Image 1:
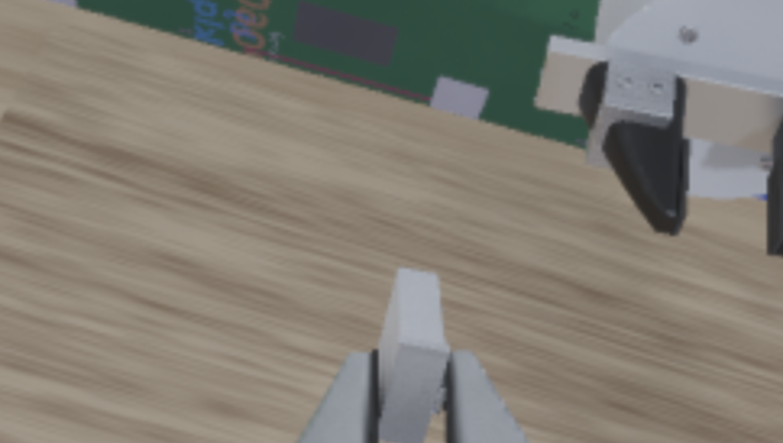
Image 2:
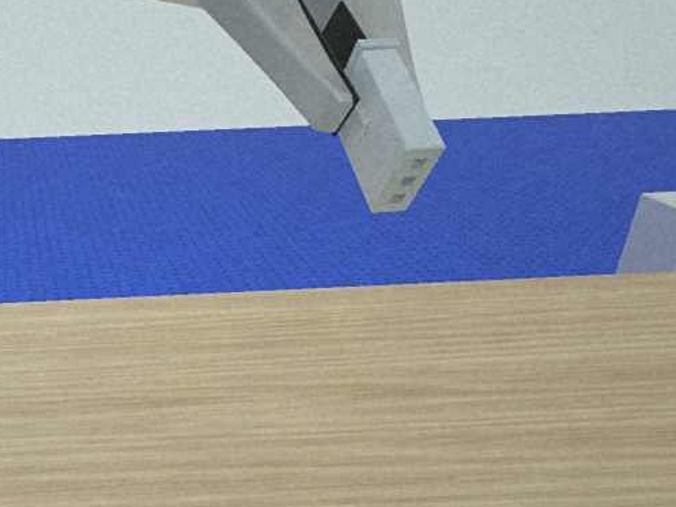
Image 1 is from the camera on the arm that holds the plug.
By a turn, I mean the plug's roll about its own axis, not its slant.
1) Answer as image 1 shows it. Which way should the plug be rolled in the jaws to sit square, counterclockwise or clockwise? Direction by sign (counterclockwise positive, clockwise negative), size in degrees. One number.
14
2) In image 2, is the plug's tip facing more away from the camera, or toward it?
toward
